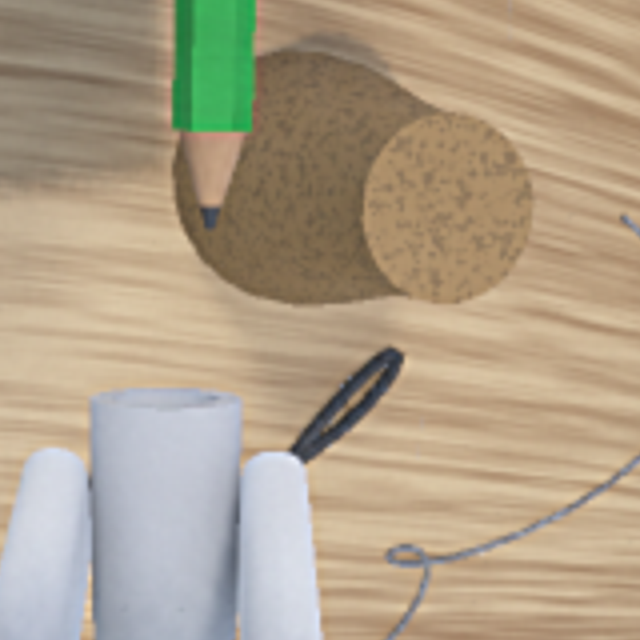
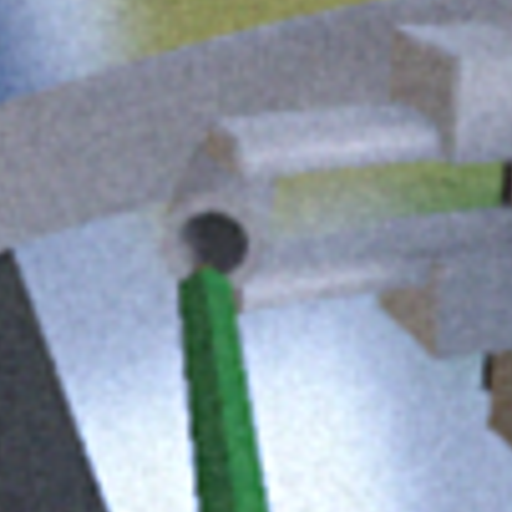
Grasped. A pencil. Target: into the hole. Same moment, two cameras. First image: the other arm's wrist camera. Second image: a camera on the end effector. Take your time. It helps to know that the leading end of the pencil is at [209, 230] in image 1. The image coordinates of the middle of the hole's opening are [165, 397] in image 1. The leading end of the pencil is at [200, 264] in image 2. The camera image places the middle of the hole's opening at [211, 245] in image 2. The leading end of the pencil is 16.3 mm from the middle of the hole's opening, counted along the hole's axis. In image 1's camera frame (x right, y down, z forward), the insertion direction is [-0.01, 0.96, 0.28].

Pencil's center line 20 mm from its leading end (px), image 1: [214, 21]
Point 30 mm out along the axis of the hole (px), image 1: [169, 89]
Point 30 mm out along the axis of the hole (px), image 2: [186, 339]
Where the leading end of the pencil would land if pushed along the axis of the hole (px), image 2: [213, 218]
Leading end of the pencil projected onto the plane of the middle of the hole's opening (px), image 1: [207, 398]
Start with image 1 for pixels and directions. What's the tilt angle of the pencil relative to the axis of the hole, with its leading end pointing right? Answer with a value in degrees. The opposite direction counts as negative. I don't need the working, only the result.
0
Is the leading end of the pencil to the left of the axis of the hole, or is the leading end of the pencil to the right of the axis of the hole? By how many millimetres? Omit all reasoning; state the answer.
Right, 4.0 mm
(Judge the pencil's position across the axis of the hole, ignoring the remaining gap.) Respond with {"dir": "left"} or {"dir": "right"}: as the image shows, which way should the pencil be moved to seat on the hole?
{"dir": "left"}
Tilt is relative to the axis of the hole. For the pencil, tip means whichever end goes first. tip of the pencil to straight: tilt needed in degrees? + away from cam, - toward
-9°
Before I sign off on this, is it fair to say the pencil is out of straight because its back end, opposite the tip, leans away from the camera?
No
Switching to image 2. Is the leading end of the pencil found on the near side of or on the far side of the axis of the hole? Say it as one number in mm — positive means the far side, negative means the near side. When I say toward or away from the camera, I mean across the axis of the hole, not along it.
-3.9
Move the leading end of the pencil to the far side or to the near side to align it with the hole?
Far side
